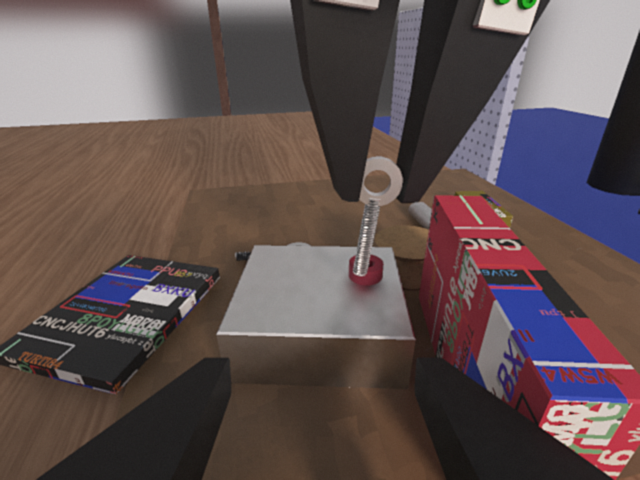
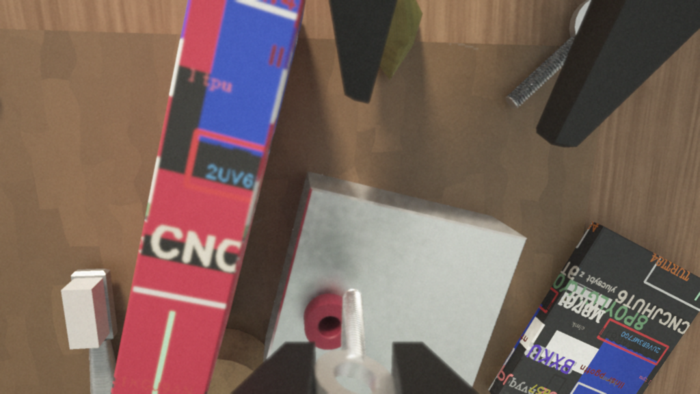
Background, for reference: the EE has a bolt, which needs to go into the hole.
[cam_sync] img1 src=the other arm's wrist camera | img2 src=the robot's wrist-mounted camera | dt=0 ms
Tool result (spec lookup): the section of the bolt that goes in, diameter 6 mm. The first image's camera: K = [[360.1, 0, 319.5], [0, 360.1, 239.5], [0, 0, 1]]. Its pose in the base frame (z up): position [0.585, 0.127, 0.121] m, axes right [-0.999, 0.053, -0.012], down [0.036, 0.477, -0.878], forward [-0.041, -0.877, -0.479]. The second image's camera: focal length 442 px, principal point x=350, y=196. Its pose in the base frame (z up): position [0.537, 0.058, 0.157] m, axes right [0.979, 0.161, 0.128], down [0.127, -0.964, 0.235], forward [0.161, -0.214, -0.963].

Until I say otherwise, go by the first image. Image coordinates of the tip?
x=359, y=272
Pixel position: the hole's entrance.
x=366, y=262
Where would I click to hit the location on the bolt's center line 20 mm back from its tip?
x=367, y=229
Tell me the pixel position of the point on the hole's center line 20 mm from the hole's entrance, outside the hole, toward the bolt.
x=368, y=222
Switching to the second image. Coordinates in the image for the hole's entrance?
x=329, y=327
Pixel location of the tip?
x=352, y=297
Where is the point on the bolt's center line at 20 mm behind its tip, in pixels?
x=353, y=333
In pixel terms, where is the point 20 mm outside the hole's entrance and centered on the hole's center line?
x=336, y=366
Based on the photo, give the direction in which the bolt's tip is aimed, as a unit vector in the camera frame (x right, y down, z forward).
[0.00, -0.24, 0.97]
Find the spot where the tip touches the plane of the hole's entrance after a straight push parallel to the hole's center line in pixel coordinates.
x=351, y=293
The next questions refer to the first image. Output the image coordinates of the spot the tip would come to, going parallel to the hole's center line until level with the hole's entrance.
x=359, y=277
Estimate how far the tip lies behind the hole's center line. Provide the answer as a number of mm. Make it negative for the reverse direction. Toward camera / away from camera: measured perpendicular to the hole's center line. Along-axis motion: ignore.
-12.5
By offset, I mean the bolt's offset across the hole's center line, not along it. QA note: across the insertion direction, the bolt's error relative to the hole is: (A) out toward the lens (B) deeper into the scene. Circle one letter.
A
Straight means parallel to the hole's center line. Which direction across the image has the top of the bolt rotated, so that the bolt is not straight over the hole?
Right
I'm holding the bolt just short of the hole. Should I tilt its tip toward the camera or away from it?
Away from the camera.
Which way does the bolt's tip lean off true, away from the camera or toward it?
Toward
